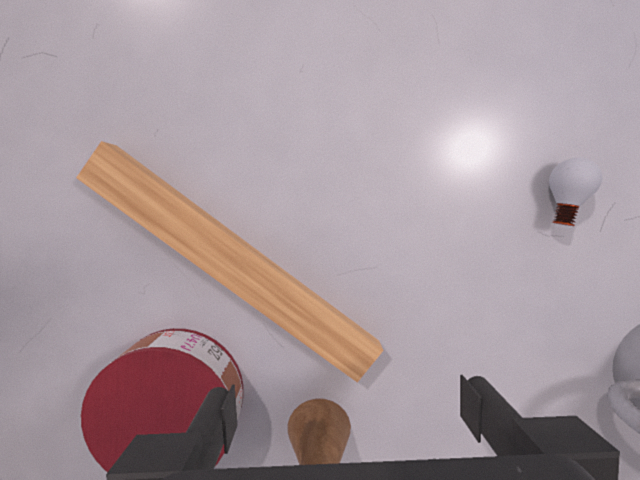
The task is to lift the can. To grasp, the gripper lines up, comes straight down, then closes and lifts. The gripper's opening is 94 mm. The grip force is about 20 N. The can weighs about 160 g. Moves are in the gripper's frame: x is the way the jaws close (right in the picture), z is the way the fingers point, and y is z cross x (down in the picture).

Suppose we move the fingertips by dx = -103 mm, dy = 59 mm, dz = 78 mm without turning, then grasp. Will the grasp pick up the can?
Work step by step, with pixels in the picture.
Open fingertips: (110, 428) and (254, 422)
Their height above the table: 6 mm
Way in: clear.
The fingers overlap it by 29 mm from their tips.
Width at the pads: 80 mm
Once gripped, the pads press on it about 15° from head-on.
Weight: about 160 g
Center of mass: (168, 404), 21 mm horizontally from the middle of where it's gripped
The pads can hold that.
Answer: Yes
